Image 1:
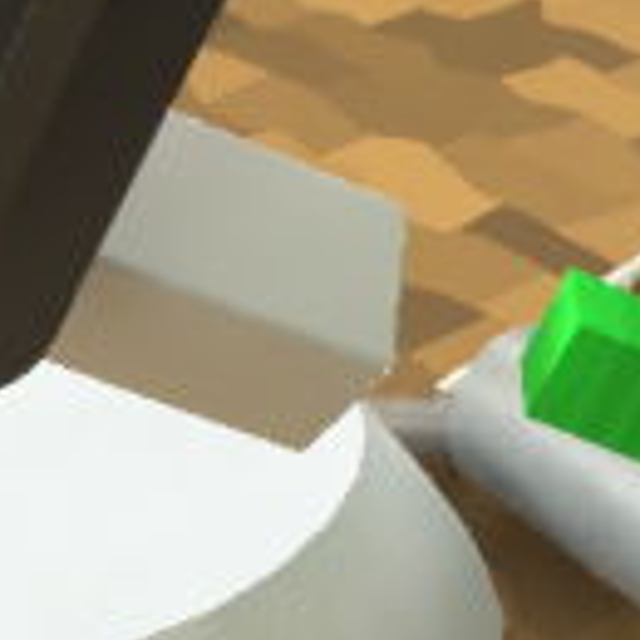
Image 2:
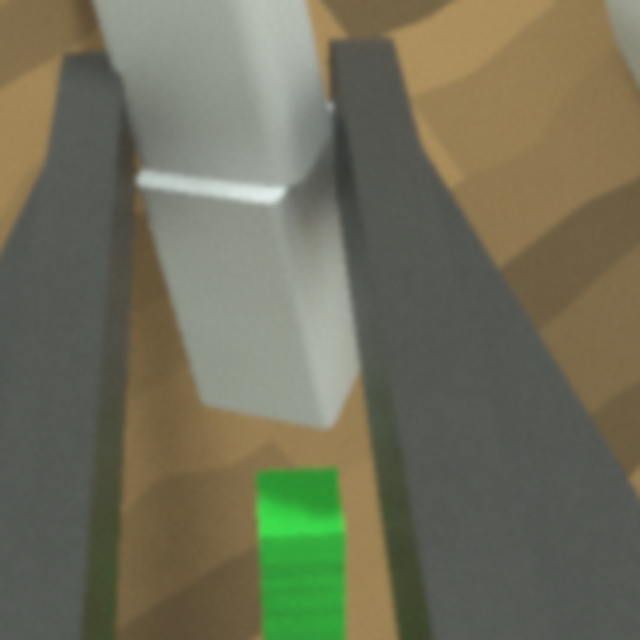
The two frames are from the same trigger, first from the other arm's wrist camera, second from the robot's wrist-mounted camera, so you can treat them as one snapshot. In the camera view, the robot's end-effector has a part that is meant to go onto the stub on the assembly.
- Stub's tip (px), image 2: [299, 500]
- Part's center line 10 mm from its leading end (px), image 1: [210, 276]
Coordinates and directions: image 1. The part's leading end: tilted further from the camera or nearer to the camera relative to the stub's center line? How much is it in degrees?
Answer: Further, 9.6°
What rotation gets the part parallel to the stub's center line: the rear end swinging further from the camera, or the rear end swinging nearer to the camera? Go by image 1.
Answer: Further
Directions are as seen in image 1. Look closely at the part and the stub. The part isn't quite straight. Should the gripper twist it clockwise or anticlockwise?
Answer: anticlockwise
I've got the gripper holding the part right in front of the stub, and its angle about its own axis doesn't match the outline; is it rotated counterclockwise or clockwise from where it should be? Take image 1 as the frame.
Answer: It's rotated 26.0° clockwise from where it should be.
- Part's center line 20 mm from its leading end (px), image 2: [246, 185]
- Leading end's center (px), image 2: [291, 364]
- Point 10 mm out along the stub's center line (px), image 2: [297, 413]
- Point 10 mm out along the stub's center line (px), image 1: [404, 280]
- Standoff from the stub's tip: 11.3 mm
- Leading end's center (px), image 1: [354, 331]
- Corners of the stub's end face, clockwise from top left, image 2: [256, 470], [337, 466], [345, 532], [259, 536]
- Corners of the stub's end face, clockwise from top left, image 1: [571, 266], [579, 323], [525, 416], [519, 357]
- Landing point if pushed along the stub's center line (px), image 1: [516, 398]
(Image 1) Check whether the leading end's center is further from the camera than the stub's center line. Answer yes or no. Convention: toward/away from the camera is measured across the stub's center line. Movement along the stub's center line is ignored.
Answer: Yes
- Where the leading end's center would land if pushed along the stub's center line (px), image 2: [294, 461]
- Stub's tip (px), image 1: [548, 341]
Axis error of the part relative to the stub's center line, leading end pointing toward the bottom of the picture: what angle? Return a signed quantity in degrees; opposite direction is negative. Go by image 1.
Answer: -1.6
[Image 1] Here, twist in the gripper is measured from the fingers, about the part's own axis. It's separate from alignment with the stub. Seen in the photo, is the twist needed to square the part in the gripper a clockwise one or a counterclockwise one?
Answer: It's a counterclockwise twist.
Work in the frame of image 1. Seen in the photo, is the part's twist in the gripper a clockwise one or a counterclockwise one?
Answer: It's a clockwise twist.
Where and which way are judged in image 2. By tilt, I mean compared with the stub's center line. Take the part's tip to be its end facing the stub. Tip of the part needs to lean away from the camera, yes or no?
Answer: No
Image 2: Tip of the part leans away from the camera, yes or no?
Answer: Yes
